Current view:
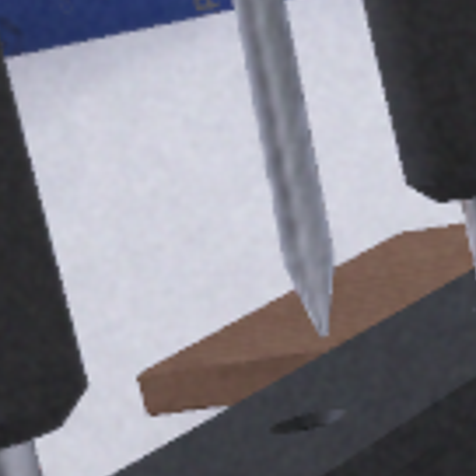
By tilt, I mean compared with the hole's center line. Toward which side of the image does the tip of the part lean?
Left
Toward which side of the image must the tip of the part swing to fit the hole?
Right
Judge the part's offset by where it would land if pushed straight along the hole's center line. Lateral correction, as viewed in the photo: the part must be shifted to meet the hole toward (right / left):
Left
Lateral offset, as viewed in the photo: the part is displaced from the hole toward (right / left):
Right
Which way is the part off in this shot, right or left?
It's off to the right.
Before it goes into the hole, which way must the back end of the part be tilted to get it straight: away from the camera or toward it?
The back end must be tilted 12.5° toward the camera.
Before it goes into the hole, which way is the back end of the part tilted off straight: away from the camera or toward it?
The back end is tilted 12.5° away from the camera.
